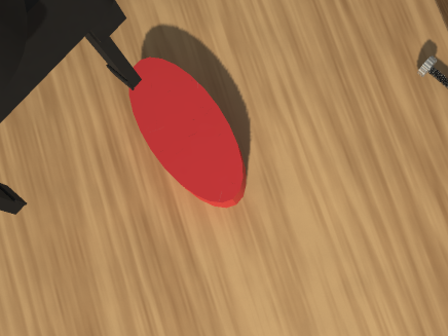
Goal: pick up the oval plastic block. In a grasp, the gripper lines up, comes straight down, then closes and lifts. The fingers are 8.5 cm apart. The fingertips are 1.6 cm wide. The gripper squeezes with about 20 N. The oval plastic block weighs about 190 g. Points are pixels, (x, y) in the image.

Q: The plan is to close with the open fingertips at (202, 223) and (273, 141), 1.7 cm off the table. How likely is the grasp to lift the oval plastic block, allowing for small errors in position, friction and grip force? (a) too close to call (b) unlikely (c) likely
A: a
